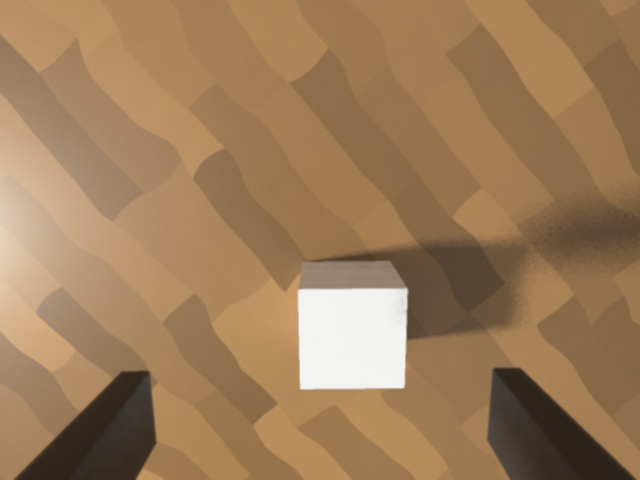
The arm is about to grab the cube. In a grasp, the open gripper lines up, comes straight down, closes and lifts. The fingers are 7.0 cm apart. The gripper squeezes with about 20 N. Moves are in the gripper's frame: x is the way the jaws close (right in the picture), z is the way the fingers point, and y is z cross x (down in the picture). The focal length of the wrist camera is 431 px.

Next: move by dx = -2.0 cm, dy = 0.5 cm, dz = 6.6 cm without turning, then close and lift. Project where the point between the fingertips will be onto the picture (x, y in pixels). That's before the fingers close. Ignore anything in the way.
(264, 311)

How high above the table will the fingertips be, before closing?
1.2 cm

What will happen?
A finger hits the cube on the way in.

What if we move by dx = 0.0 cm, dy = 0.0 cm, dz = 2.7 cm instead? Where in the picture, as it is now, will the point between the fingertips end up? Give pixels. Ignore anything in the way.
(322, 347)

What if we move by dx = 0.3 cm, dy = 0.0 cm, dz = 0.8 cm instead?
(333, 385)

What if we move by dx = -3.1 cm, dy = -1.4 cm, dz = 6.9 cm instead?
(233, 260)

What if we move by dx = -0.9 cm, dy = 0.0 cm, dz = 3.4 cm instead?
(287, 338)
